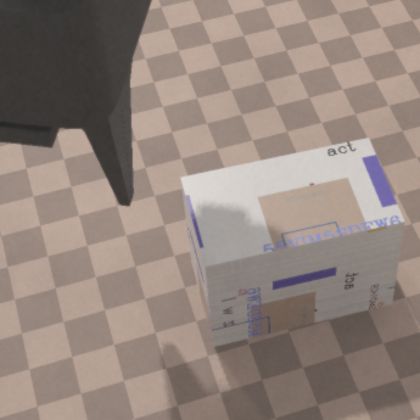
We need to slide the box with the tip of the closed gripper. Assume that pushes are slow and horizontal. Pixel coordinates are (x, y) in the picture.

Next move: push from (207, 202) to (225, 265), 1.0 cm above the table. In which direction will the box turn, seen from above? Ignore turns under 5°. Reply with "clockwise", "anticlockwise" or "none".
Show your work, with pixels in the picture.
In the picture, it goes mostly down.
The center of mass is at (290, 243). Projected to the push's height, it's at (290, 268).
The push's line passes left of the center of mass.
Pushing down, left of the center of mass, turns it counterclockwise.
Answer: anticlockwise
